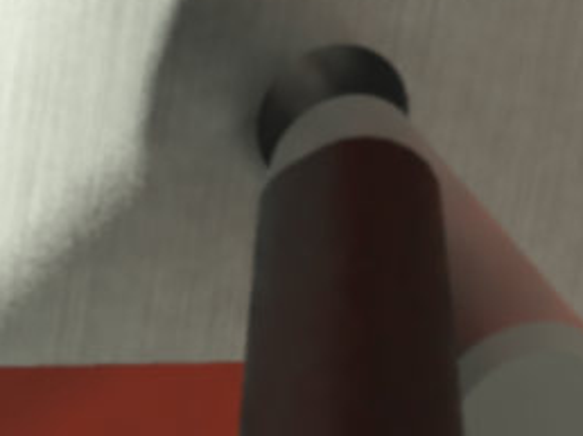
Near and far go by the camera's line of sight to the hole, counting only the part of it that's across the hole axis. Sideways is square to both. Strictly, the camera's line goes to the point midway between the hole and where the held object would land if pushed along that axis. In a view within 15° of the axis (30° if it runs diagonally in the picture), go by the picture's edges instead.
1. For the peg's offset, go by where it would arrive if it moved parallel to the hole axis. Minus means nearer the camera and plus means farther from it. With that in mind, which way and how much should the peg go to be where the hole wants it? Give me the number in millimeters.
-2.6 mm
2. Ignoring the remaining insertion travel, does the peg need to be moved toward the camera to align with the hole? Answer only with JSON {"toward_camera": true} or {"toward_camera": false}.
{"toward_camera": true}
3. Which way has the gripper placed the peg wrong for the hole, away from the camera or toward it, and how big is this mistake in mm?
Away from the camera, 2.6 mm.
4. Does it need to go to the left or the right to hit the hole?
right
